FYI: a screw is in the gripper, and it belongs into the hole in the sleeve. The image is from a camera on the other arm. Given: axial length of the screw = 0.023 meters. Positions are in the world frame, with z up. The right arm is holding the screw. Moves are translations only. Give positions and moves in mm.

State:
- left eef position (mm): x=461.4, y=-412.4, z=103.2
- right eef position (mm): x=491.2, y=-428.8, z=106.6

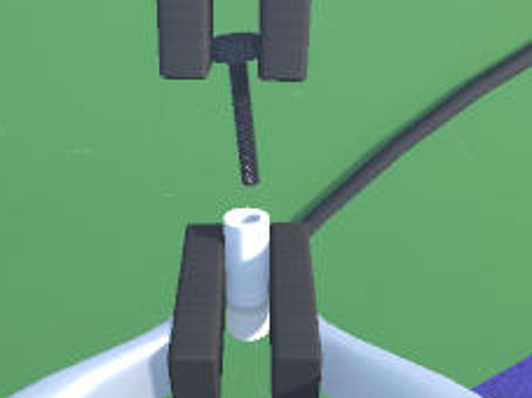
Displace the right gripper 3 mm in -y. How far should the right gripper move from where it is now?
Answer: x=0.0, y=-3.0, z=0.0
